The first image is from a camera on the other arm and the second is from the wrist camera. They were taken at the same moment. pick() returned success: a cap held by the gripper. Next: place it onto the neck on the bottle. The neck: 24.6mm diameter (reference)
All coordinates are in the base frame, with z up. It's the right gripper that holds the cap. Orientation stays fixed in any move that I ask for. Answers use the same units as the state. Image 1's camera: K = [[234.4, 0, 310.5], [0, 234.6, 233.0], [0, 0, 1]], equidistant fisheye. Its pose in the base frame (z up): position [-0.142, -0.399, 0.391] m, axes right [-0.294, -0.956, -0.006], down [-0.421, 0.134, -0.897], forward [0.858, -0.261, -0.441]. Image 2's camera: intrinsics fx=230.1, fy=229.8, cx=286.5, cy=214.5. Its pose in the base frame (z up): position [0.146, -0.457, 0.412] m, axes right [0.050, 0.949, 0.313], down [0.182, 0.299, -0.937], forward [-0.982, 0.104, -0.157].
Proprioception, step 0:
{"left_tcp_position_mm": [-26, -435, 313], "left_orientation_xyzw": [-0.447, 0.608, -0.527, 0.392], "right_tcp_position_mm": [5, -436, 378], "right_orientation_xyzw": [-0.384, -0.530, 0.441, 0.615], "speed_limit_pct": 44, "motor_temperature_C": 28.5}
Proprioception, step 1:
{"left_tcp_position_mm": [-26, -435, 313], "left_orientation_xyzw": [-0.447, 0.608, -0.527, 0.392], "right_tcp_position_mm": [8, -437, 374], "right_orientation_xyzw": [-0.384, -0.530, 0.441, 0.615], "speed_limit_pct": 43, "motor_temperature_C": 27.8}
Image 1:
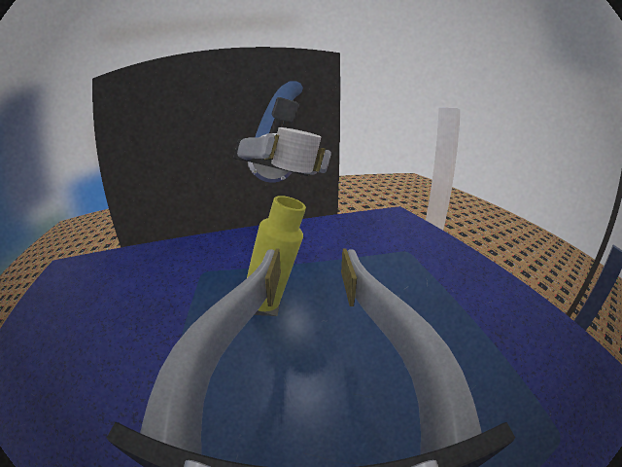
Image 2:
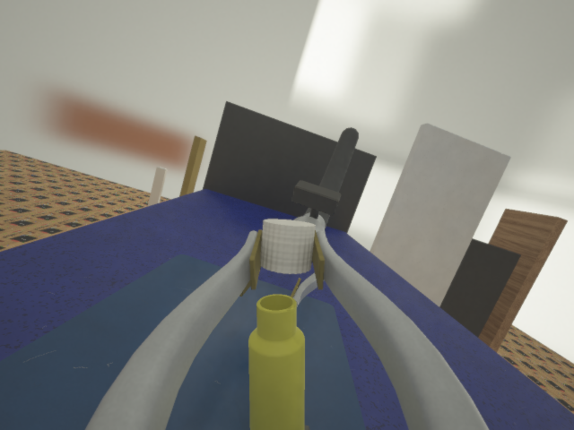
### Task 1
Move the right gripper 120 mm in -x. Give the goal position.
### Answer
[-112, -437, 374]
